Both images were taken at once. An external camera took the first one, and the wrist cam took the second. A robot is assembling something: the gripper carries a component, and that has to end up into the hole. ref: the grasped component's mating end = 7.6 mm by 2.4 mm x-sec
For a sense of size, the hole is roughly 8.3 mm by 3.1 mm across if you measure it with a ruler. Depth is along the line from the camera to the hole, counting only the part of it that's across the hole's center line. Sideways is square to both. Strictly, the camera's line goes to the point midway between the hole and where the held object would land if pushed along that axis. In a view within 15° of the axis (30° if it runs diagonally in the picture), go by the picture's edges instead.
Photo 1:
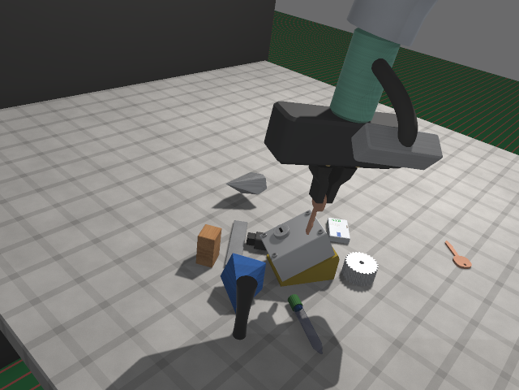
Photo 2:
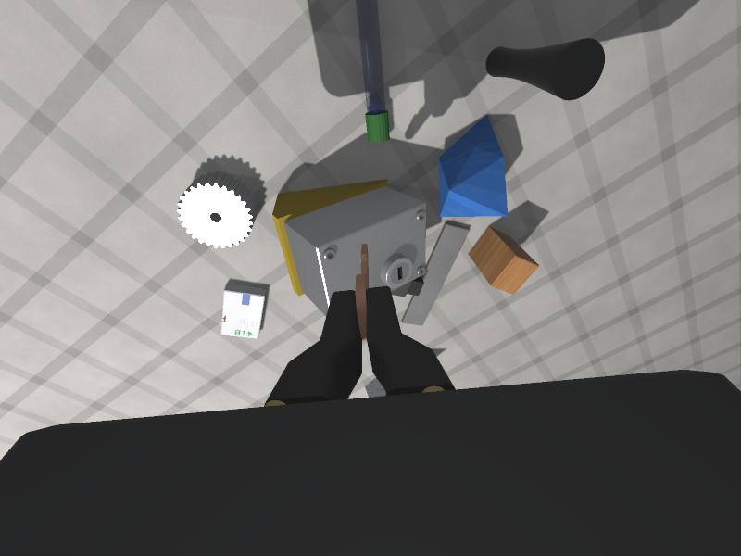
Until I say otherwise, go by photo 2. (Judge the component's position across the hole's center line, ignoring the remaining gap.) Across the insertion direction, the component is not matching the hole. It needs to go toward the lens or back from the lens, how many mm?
Back from the lens, 36.8 mm.
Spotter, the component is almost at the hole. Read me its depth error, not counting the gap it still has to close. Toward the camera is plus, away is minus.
+36.8 mm
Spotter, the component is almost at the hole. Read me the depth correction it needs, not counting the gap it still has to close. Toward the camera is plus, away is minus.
-36.8 mm
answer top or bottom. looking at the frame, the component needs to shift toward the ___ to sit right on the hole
bottom
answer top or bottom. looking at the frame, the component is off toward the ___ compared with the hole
top
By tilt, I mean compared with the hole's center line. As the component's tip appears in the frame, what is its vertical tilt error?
Tip tilted up
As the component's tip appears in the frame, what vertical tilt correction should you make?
Tip tilted down
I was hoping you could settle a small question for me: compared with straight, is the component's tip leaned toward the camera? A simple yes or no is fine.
No
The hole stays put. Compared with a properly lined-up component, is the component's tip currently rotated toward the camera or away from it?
The tip is rotated 24° away from the camera.
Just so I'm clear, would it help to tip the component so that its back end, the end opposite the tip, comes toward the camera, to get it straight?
No
